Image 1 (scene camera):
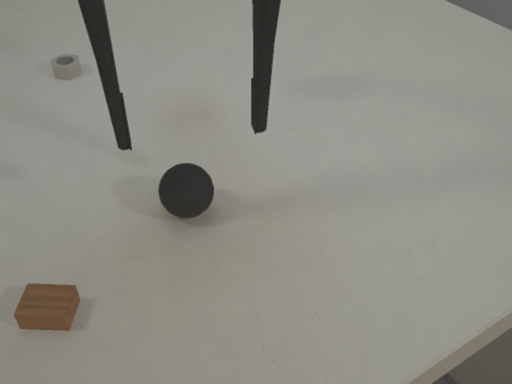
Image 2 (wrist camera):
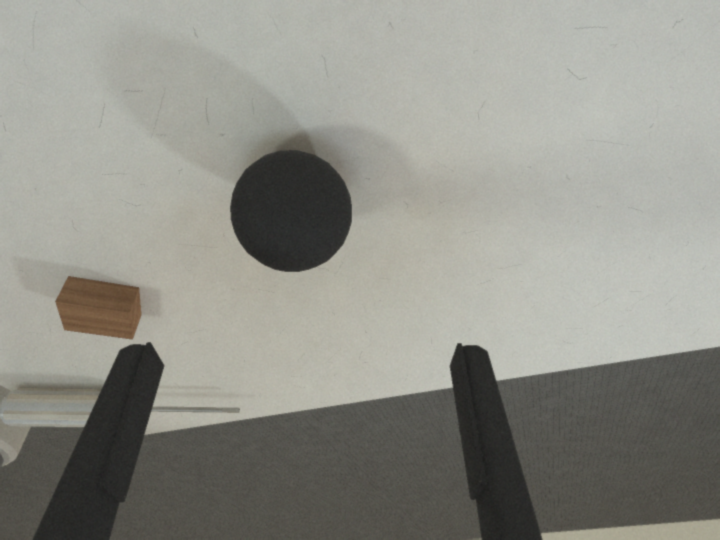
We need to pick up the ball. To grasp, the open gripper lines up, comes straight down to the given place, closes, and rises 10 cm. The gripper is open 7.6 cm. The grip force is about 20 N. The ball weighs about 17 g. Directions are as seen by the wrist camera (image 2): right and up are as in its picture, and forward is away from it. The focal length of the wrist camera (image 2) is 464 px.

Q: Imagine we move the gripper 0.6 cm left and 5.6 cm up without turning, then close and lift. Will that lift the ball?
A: No.
